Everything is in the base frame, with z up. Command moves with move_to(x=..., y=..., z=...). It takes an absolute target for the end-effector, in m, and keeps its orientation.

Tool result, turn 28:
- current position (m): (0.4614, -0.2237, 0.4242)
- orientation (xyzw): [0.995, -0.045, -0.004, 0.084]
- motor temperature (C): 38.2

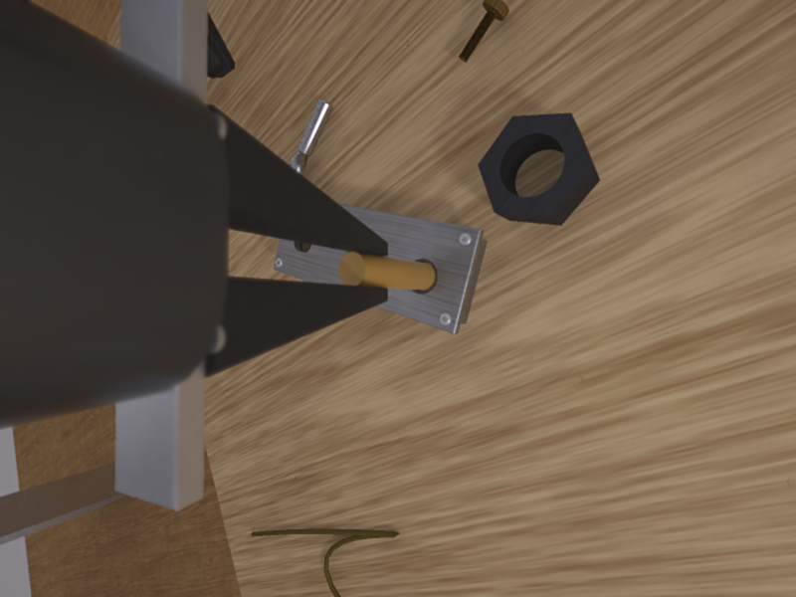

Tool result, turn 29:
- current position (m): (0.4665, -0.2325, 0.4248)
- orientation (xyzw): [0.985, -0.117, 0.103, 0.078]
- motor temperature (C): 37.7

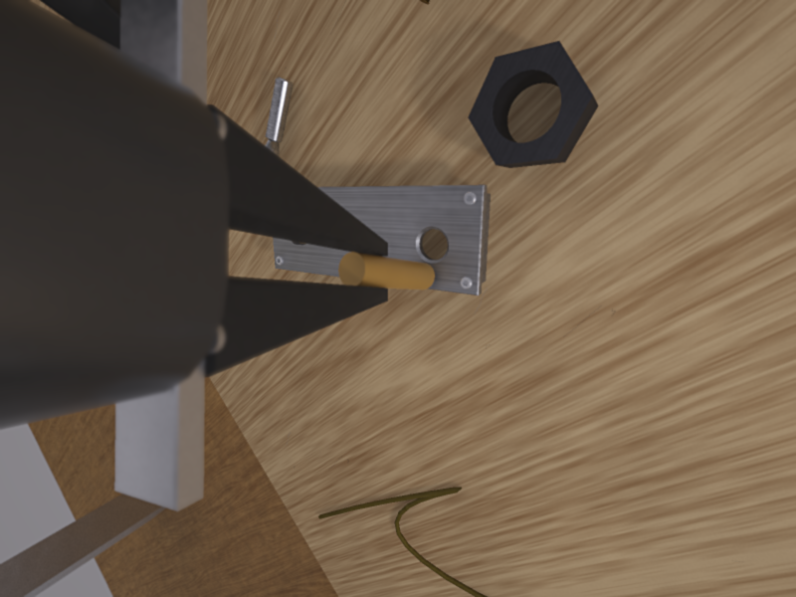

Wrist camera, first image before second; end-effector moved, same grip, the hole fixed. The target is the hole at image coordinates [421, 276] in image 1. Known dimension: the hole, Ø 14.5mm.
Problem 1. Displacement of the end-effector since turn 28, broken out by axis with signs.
(0.0051, -0.0088, 0.0006)
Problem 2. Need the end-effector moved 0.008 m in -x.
move_to(x=0.4585, y=-0.2325, z=0.4248)
